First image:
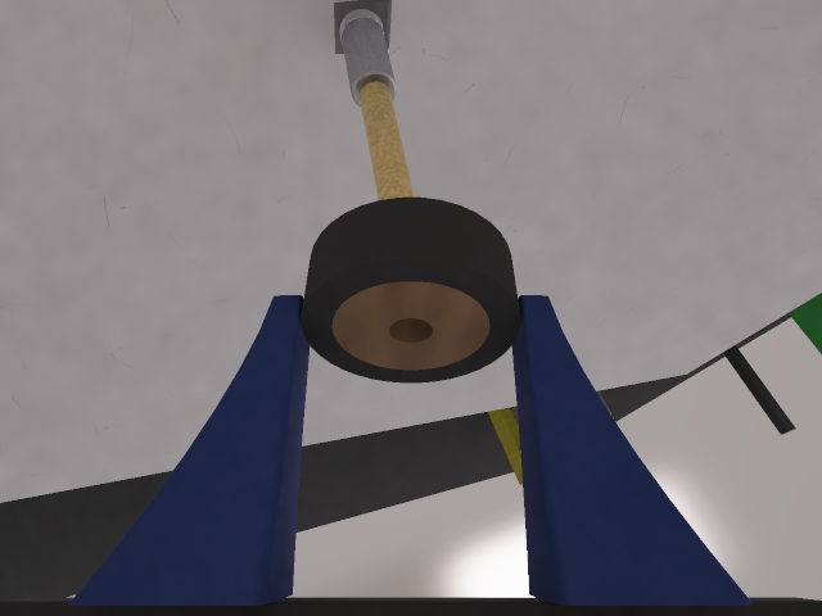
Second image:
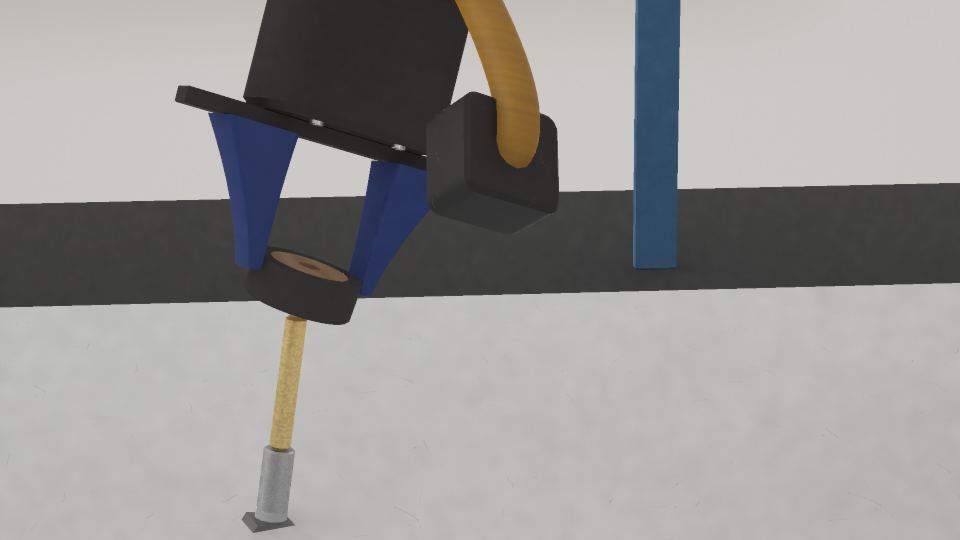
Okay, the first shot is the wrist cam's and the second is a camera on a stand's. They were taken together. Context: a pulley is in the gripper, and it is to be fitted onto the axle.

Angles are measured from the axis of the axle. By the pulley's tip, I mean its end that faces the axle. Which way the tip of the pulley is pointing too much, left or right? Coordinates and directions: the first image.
It points too much to the right.

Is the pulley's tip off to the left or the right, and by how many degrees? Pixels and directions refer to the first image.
The right, 9°

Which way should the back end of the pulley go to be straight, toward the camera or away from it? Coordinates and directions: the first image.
Away from the camera, by 7°.

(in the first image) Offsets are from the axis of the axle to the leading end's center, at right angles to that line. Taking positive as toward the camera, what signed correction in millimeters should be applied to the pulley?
+1.3 mm

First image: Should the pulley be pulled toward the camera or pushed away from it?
pulled

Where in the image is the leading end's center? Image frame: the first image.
(410, 270)

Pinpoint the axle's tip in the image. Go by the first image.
(407, 250)

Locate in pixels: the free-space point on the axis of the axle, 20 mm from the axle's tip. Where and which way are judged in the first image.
(425, 335)

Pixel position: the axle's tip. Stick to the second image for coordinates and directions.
(296, 316)

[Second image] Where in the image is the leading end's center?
(296, 304)

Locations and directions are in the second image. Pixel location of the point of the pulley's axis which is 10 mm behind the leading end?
(305, 278)

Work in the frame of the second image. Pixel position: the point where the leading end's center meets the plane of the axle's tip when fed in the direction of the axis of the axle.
(295, 315)

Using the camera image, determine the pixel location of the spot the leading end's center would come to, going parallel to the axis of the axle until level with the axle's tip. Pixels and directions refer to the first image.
(407, 254)
